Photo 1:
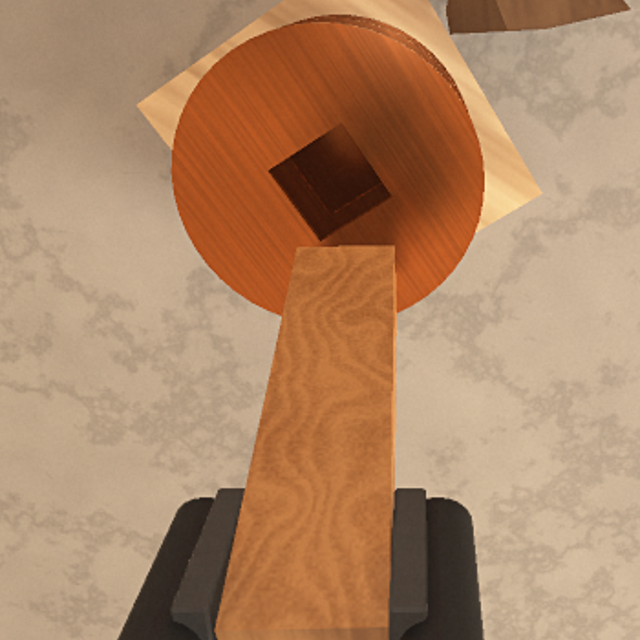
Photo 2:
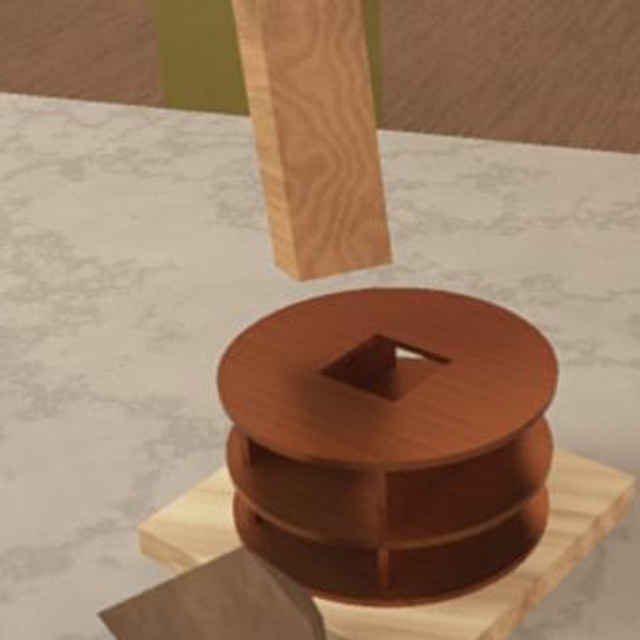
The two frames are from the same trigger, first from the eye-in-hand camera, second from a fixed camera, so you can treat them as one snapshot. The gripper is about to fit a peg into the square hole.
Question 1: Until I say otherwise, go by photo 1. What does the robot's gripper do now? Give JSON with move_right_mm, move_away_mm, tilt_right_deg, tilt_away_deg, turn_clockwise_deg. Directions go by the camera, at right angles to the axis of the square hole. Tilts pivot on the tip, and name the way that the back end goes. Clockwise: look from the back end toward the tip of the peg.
{"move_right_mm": -13.1, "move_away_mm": -19.1, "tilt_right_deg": -5, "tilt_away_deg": -13, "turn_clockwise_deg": -32}
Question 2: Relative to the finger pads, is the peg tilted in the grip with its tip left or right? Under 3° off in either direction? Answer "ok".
ok
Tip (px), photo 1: [348, 284]
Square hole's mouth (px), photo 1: [330, 184]
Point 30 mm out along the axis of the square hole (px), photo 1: [316, 217]
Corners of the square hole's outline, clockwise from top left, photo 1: [267, 170], [341, 122], [392, 197], [320, 241]
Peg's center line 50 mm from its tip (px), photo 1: [334, 431]
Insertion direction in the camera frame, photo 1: [0.00, -0.38, 0.93]
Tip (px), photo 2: [332, 264]
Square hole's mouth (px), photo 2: [385, 366]
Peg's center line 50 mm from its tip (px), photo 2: [304, 69]
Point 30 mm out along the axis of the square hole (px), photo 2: [382, 262]
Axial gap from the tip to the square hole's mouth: 21 mm
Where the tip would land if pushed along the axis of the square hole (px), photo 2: [336, 333]
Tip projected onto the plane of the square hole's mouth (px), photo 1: [355, 255]
